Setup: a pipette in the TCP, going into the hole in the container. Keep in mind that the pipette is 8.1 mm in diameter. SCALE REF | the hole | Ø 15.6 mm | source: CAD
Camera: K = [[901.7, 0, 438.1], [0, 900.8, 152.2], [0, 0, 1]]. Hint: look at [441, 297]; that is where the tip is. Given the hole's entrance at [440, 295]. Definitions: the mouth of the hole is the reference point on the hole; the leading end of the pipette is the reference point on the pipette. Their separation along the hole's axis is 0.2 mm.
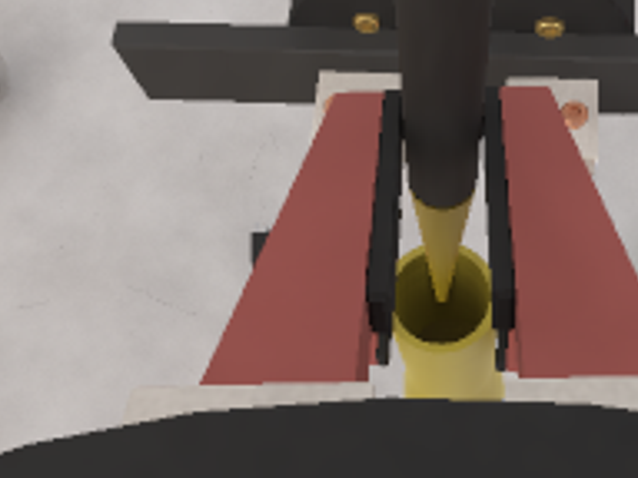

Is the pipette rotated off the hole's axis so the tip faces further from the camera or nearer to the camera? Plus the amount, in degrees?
Nearer, 2.0°

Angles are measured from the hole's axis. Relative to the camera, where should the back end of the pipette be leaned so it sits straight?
Toward the camera

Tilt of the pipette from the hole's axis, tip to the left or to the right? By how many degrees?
Left, 2.7°

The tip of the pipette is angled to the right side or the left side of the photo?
It is angled to the left side.

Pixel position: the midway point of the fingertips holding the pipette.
[442, 104]

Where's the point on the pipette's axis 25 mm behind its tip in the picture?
[442, 237]

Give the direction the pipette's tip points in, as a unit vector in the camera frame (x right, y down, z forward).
[0.00, 0.46, 0.89]

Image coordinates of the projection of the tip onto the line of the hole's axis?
[440, 295]

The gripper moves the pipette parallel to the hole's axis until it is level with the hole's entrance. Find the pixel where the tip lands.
[441, 297]
